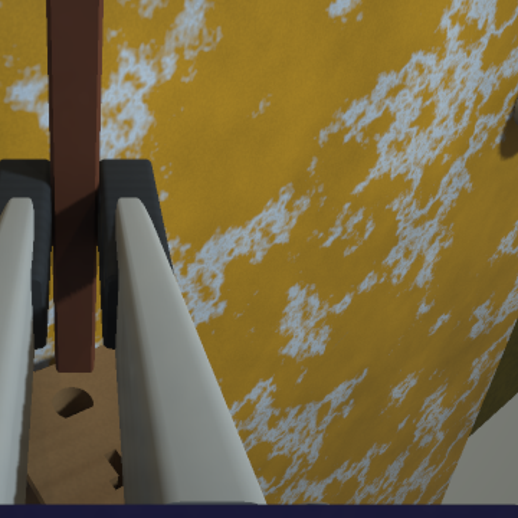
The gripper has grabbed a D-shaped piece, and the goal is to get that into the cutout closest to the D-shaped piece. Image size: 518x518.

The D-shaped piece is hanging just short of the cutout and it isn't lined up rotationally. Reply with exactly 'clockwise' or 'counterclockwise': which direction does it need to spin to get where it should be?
counterclockwise
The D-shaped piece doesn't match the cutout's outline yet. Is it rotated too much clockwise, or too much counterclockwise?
It's rotated too much clockwise.
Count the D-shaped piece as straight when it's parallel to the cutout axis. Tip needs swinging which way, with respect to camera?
Toward the camera.
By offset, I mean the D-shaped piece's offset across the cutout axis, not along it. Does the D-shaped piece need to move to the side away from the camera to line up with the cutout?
Yes
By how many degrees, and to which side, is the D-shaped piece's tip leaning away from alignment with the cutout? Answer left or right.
4 degrees, right
